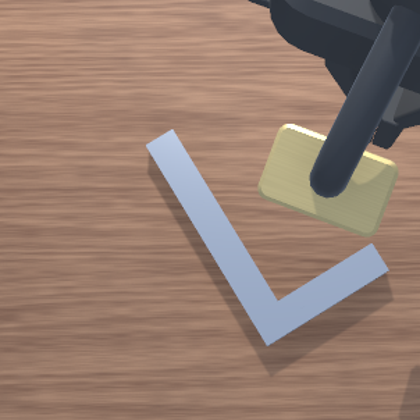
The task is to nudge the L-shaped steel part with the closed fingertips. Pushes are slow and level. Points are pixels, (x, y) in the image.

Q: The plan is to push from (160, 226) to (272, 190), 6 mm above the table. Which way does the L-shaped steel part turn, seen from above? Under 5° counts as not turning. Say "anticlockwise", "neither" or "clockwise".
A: clockwise
